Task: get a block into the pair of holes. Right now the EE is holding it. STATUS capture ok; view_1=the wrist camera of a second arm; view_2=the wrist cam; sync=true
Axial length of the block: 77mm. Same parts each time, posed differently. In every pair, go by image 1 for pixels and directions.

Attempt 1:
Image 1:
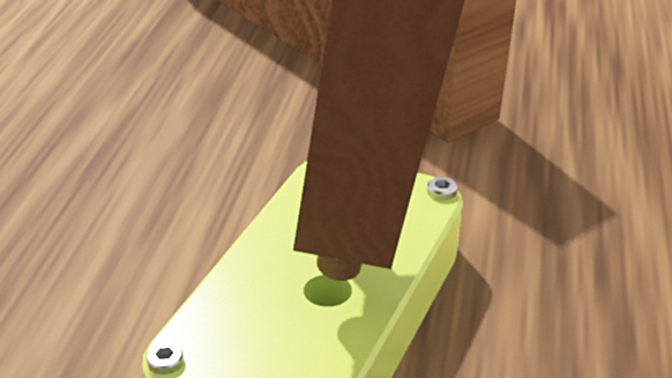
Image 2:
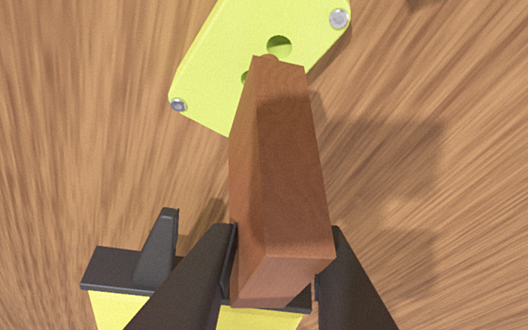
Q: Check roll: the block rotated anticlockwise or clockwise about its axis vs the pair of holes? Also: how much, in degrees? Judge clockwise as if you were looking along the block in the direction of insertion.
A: 18° anticlockwise
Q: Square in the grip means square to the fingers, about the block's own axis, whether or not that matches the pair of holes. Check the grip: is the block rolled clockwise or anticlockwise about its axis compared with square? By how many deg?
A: 20° clockwise
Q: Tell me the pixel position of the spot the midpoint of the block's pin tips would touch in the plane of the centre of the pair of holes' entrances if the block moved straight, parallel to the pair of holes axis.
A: (342, 268)
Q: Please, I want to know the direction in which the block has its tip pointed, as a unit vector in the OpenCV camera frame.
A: [-0.14, 0.68, 0.72]

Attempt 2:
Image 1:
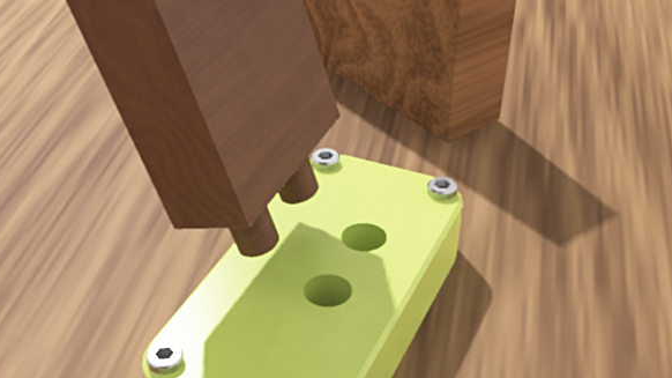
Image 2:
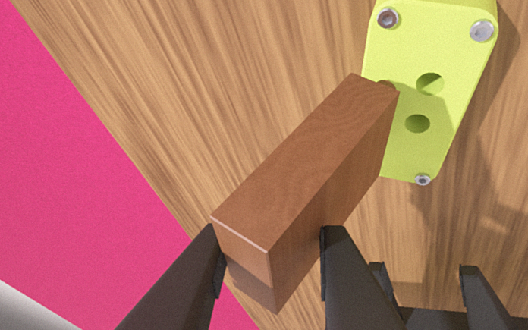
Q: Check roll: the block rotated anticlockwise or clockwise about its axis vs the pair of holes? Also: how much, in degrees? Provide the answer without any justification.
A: 0°
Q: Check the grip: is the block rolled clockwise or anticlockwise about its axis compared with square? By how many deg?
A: 0°
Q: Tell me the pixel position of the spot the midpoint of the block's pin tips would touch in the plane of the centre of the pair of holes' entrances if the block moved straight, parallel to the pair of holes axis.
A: (282, 245)
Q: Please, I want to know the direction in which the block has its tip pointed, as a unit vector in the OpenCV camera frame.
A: [0.30, 0.78, 0.55]

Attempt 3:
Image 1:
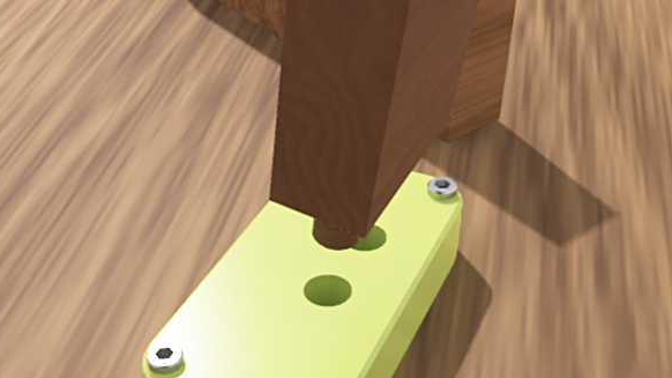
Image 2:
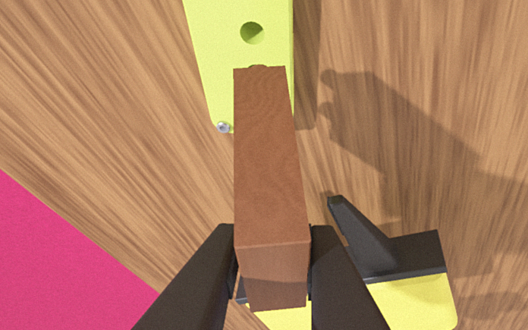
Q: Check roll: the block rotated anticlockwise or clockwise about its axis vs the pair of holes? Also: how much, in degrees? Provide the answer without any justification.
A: 1° clockwise
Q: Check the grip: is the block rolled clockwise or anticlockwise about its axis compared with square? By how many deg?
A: 1° clockwise
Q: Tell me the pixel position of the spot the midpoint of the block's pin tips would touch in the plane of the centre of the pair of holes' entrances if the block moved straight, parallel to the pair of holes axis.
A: (354, 283)
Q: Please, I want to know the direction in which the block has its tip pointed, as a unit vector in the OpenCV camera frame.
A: [-0.11, 0.69, 0.72]

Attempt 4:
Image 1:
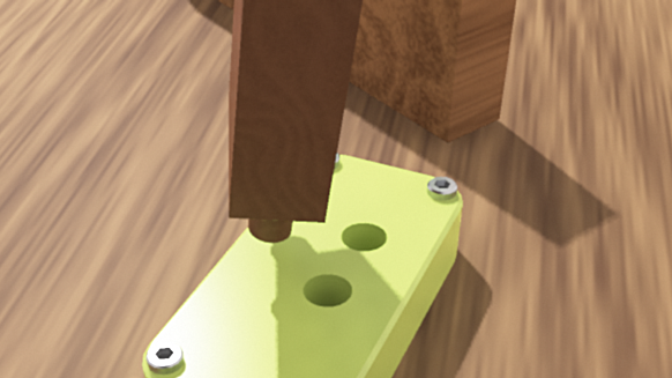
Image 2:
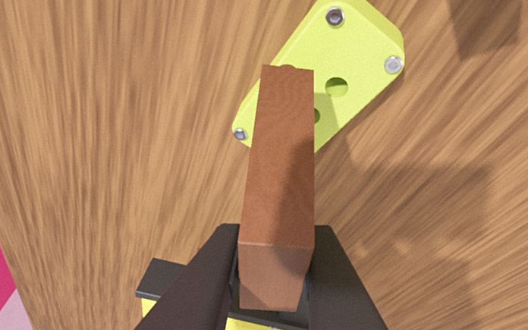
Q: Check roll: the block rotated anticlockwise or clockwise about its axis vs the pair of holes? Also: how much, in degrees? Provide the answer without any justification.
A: 29° anticlockwise
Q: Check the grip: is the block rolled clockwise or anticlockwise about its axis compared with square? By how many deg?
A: 6° clockwise
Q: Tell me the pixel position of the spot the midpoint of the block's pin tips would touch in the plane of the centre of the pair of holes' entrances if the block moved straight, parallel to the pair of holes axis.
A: (270, 241)
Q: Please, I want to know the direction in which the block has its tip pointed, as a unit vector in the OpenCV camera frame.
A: [-0.12, 0.69, 0.71]

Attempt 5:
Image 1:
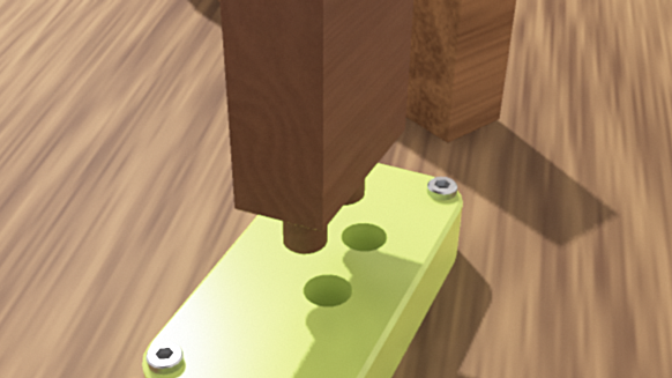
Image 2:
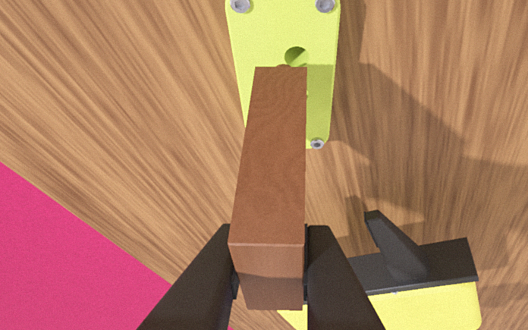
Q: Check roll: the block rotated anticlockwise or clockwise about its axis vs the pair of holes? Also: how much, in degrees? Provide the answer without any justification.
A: 0°
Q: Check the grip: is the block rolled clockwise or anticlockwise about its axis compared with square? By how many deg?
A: 0°
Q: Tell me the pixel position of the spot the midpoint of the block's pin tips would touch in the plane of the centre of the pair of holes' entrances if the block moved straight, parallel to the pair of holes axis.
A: (325, 256)
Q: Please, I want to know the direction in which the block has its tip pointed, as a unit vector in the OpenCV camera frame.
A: [0.00, 0.77, 0.63]
